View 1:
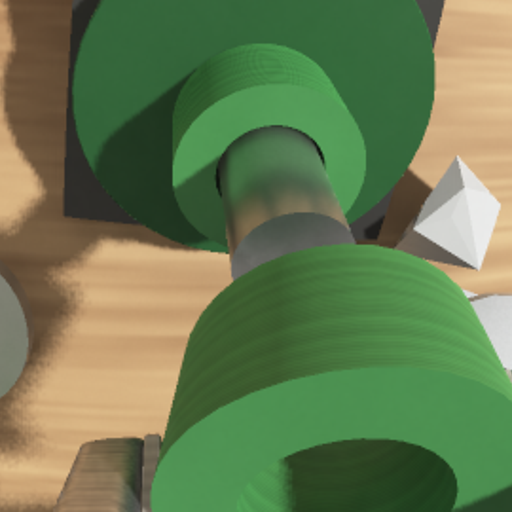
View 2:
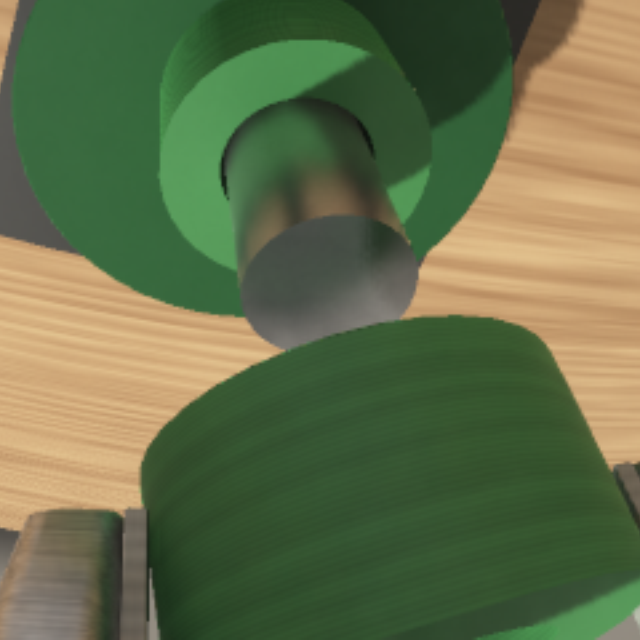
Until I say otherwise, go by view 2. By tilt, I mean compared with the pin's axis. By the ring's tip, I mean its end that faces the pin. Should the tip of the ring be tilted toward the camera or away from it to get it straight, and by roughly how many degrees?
Away from the camera, 13°
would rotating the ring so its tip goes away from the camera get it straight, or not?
yes
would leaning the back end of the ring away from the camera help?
no
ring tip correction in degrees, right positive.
3
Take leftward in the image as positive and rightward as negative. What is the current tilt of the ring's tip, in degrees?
3°
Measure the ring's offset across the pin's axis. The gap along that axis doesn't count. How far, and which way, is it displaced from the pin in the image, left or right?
1.2 mm left
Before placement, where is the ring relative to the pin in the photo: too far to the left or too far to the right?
It's too far to the left.
